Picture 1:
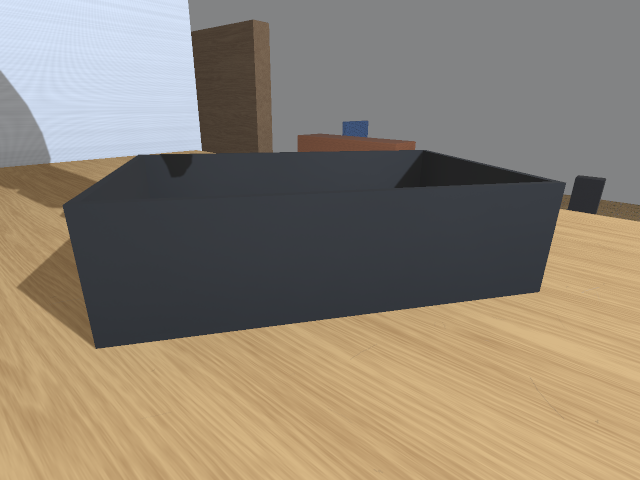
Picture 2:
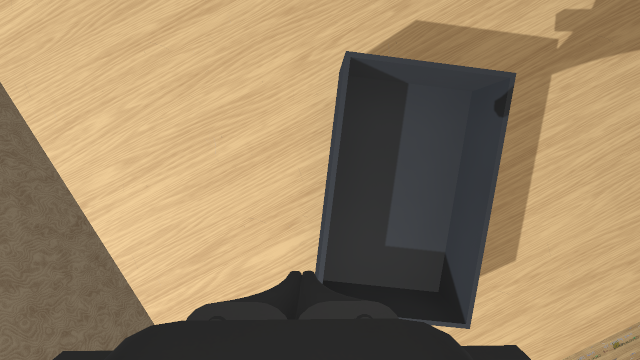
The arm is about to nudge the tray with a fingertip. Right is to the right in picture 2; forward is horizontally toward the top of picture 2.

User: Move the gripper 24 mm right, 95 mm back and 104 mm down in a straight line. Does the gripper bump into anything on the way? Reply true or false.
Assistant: false
